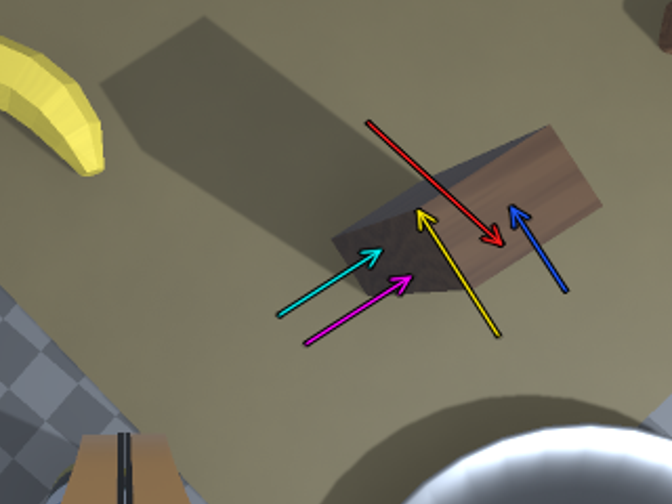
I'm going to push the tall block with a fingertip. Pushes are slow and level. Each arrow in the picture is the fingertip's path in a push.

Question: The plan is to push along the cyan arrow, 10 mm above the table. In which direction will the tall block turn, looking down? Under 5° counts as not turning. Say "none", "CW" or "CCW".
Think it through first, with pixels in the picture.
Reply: The push goes from (279, 315) to (379, 250).
In the picture, it goes mostly right.
The center of mass is at (442, 225). Projected to the push's height, it's at (402, 236).
The push's line passes through the center of mass.
Pushing right, through the center of mass, slides it with almost no turn.
Answer: none
